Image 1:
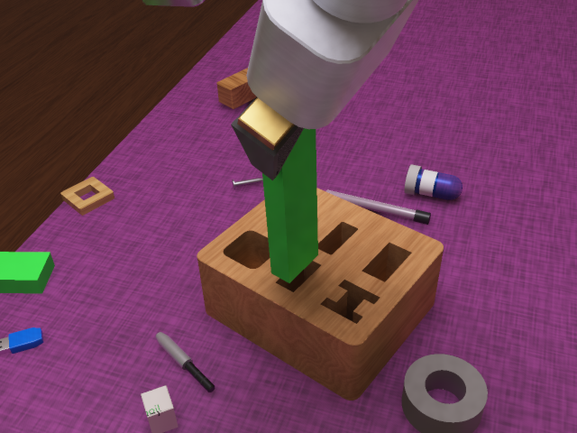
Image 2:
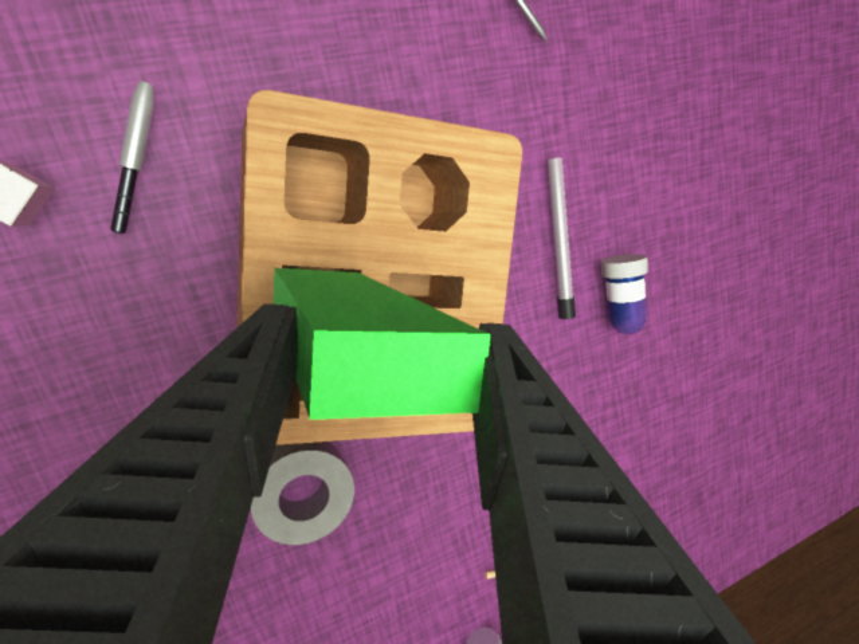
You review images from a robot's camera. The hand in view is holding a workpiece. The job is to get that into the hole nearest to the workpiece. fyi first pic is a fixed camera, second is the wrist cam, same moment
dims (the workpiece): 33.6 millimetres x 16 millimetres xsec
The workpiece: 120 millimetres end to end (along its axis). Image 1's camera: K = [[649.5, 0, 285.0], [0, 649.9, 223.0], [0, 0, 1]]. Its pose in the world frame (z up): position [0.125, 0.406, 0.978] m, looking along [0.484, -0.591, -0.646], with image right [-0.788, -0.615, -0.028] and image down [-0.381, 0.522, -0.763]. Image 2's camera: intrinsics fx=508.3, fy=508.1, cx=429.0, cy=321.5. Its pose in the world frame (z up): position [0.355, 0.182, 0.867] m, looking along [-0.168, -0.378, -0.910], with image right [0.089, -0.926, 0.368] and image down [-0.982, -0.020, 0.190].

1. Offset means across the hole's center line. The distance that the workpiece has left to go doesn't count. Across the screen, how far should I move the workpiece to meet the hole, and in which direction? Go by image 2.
4.1 mm to the right

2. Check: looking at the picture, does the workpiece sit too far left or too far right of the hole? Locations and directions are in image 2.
Too far left

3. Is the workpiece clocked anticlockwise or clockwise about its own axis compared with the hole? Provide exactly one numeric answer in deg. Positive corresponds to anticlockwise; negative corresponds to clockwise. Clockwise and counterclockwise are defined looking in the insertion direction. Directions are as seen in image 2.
0

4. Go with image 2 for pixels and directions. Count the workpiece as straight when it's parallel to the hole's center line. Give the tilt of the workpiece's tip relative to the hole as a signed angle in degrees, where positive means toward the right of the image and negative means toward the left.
+2°

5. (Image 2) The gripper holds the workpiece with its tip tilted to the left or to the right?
The tip is tilted to the right.

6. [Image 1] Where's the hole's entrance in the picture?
(298, 273)

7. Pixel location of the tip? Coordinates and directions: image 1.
(295, 264)

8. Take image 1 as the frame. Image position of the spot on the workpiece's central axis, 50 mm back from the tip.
(292, 210)

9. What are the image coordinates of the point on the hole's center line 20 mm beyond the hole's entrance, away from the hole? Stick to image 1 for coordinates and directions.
(298, 253)

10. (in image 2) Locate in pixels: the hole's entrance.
(322, 286)

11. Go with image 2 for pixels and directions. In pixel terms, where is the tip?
(317, 290)

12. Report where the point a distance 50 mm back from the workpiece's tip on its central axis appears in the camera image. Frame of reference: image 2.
(338, 311)

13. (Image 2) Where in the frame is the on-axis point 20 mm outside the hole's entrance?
(331, 292)

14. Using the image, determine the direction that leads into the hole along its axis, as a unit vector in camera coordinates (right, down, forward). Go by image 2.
[-0.37, -0.19, 0.91]

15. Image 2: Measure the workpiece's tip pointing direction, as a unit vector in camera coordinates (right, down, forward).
[-0.34, -0.19, 0.92]

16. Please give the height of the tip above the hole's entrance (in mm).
12.8 mm

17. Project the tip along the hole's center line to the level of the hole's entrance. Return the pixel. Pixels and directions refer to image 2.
(312, 286)

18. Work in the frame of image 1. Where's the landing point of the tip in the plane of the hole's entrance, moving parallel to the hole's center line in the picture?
(295, 277)
